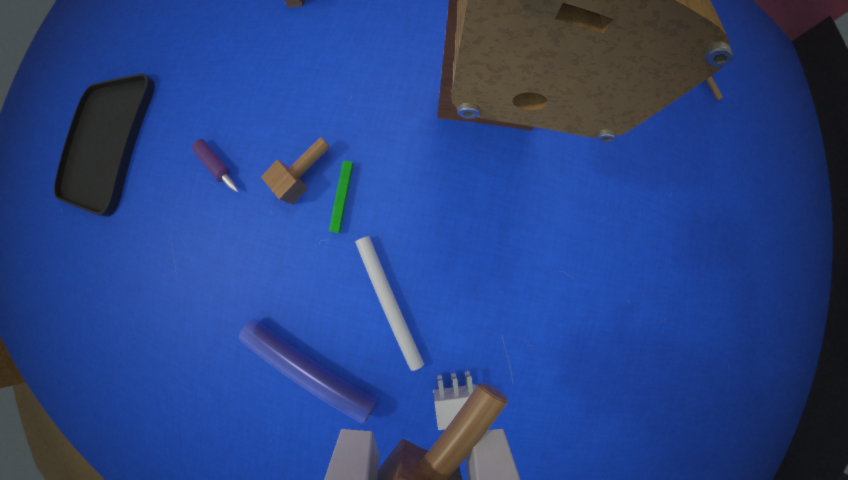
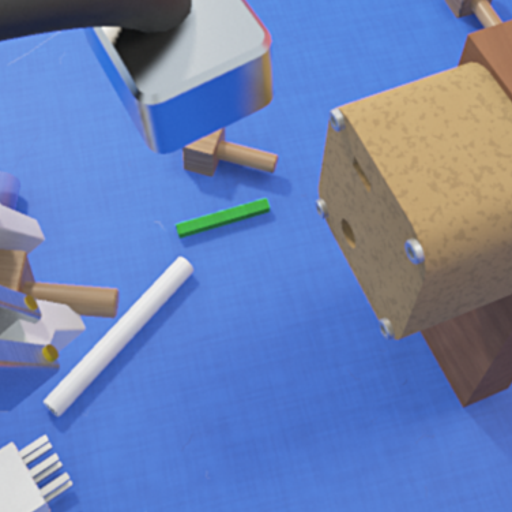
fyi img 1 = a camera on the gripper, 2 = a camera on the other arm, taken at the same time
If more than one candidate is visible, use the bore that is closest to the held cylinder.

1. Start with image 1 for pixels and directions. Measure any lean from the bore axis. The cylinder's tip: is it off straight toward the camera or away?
Away, by 10°.
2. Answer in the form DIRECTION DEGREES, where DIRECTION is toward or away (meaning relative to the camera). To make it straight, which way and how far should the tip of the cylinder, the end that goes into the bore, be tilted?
toward 10
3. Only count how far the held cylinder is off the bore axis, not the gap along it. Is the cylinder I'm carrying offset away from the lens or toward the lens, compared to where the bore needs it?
It's offset toward the lens.
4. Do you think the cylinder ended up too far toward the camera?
Yes
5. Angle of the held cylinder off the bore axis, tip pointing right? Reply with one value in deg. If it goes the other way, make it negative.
+24
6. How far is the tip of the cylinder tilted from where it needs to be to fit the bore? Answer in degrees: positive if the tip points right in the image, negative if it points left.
+24°
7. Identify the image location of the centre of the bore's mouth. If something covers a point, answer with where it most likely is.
(530, 101)
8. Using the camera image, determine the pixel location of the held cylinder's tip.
(494, 391)
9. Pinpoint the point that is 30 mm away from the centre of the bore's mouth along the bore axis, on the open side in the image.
(529, 214)
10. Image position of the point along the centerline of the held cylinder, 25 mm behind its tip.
(437, 466)
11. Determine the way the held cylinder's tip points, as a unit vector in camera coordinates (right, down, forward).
[0.53, -0.84, 0.10]
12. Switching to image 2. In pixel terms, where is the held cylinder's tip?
(117, 303)
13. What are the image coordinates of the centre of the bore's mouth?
(348, 233)
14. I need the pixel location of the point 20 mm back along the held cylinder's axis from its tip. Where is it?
(48, 298)
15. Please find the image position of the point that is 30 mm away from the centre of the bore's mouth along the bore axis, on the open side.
(257, 267)
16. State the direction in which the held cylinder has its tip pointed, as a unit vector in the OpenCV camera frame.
[1.00, 0.07, -0.03]
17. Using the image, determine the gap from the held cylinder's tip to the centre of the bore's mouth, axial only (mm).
72.5 mm
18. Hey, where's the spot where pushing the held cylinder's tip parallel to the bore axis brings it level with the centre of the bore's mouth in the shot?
(342, 220)
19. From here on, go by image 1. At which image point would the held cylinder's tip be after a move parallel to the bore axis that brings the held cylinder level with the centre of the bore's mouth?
(516, 97)
